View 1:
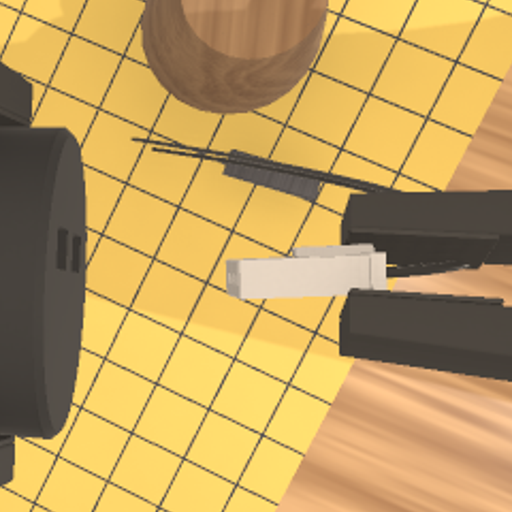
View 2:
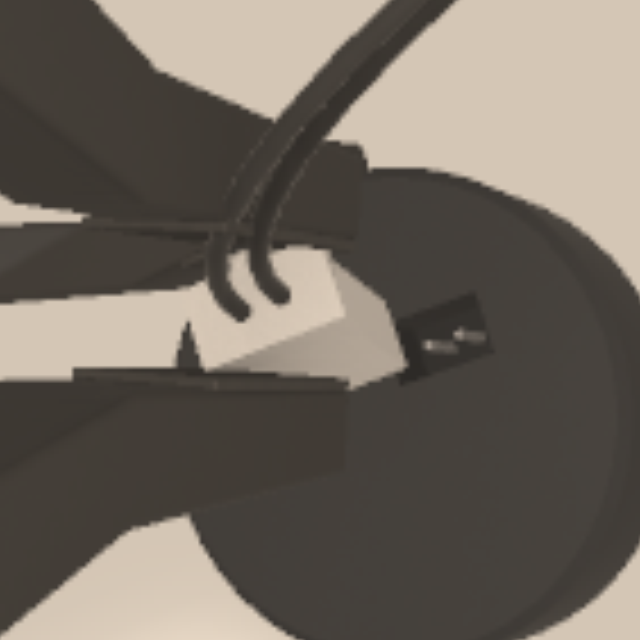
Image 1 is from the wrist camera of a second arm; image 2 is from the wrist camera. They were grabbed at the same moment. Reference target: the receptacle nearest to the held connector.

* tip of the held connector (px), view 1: (231, 278)
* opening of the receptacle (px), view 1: (76, 253)
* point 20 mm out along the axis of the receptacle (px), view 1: (211, 259)
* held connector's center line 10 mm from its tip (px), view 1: (302, 275)
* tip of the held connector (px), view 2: (343, 356)
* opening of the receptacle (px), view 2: (437, 338)
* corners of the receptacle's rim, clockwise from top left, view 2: (382, 325), (475, 291), (494, 352), (400, 386)
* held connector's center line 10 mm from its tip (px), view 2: (304, 331)
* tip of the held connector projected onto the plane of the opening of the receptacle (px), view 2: (446, 368)
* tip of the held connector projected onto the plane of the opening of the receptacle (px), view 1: (75, 271)

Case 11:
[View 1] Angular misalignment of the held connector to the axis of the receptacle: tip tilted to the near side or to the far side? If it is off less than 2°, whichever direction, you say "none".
near side

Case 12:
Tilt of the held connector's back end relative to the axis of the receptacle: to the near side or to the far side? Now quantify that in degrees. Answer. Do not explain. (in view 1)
9.0° to the far side

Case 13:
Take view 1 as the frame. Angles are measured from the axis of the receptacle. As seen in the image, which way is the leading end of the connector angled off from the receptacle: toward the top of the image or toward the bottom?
bottom

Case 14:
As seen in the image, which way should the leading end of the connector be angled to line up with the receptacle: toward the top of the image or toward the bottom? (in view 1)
top

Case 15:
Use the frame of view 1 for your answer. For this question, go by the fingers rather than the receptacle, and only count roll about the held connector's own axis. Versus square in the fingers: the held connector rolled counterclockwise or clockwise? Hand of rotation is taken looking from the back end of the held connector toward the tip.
counterclockwise

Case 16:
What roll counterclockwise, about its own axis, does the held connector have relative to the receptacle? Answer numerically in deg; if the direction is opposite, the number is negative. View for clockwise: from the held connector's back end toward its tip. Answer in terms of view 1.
3.3
